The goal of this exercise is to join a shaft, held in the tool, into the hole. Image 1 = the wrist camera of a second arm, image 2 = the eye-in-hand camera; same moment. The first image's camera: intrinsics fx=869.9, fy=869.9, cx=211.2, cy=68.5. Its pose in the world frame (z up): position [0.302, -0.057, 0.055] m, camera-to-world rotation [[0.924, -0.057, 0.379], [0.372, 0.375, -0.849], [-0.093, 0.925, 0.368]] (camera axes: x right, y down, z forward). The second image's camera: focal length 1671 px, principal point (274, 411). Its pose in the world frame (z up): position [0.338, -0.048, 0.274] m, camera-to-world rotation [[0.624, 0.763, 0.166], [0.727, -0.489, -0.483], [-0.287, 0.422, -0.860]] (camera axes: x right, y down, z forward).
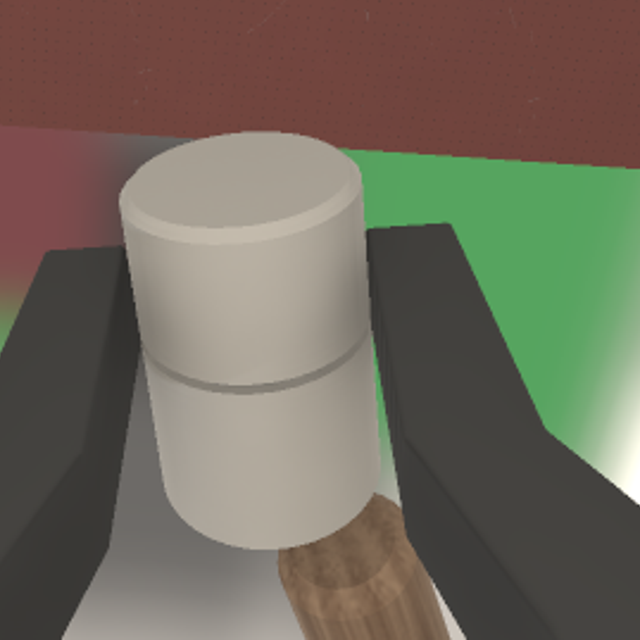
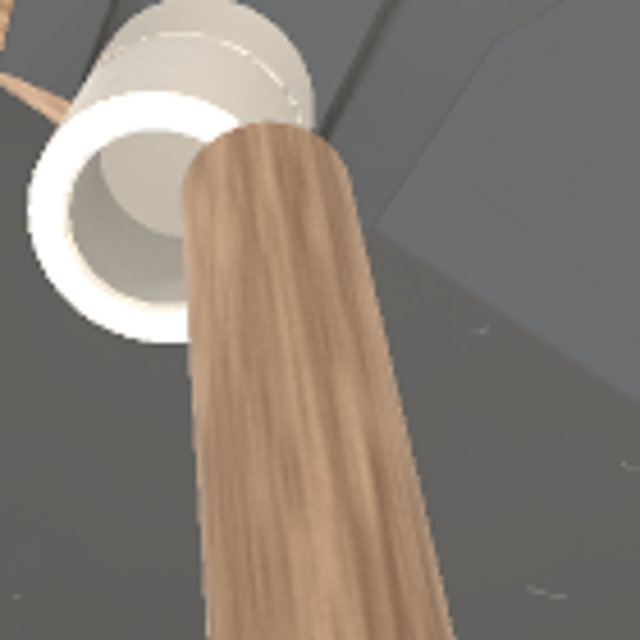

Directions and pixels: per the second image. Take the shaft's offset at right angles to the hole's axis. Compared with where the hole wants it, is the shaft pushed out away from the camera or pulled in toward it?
Pulled in
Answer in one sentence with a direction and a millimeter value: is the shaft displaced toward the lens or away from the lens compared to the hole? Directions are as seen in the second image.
It is displaced 7.5 mm toward the lens.
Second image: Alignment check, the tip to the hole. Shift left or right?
Left
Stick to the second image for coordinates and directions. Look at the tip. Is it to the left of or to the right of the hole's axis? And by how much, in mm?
Right, 8.3 mm
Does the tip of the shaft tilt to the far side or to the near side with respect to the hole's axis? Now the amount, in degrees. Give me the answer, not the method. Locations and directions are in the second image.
Near side, 6.3°
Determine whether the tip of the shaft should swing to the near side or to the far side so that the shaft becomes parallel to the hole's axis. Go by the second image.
Far side
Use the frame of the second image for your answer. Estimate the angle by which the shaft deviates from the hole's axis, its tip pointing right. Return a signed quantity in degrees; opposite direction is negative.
-10.9
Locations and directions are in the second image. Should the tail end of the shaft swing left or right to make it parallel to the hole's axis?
Left
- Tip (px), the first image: (341, 538)
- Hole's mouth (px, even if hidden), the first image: (270, 459)
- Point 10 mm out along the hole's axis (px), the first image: (278, 527)
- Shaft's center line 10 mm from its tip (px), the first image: (364, 599)
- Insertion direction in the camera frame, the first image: [-0.11, -0.95, -0.30]
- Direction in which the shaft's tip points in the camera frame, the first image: [-0.31, -0.88, -0.35]
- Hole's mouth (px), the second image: (160, 221)
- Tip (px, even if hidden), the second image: (264, 188)
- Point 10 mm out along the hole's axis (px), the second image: (145, 262)
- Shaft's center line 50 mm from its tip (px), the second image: (316, 554)
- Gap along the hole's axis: 3.2 mm
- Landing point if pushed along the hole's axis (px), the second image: (267, 176)
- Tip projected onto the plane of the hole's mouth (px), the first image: (339, 514)
